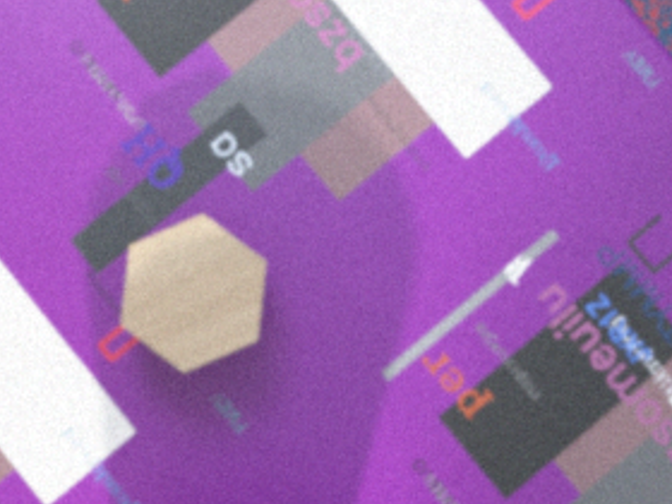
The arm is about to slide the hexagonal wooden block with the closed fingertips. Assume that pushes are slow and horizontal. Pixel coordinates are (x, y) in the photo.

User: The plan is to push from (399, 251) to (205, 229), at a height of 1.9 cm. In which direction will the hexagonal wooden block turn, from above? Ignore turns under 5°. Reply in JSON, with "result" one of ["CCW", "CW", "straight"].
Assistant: {"result": "CCW"}
